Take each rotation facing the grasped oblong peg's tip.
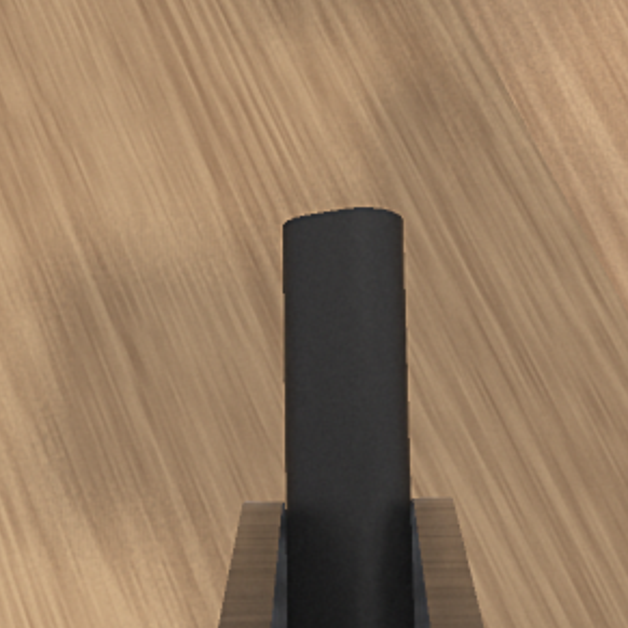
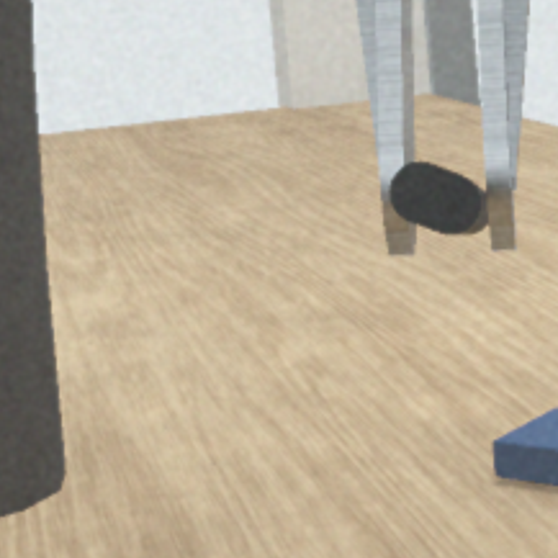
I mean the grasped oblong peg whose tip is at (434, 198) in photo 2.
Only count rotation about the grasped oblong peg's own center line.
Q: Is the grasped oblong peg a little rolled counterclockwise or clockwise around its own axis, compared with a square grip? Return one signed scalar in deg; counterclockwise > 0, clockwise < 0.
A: -23.9
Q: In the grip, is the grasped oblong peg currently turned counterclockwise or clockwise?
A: clockwise
